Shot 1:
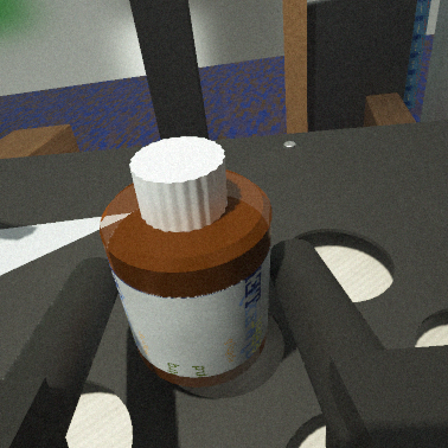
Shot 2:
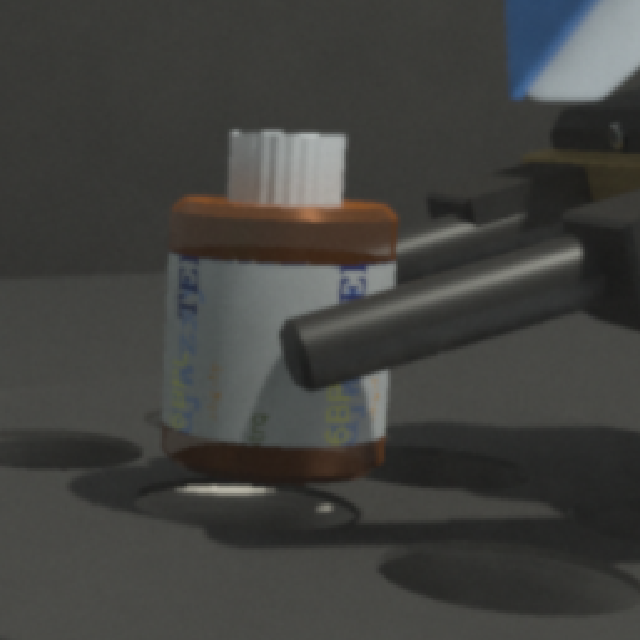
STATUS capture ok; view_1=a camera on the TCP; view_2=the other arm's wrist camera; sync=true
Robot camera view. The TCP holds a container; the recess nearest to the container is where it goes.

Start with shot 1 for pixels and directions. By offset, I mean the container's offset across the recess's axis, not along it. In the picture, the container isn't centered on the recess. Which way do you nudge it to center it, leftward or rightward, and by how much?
Rightward, 5.7 mm
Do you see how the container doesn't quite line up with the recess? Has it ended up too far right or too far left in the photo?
It's ended up too far left.
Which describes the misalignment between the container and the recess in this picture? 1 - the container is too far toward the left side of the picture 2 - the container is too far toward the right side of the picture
1
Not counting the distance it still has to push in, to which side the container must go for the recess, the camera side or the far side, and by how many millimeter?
To the far side, 2.9 mm.
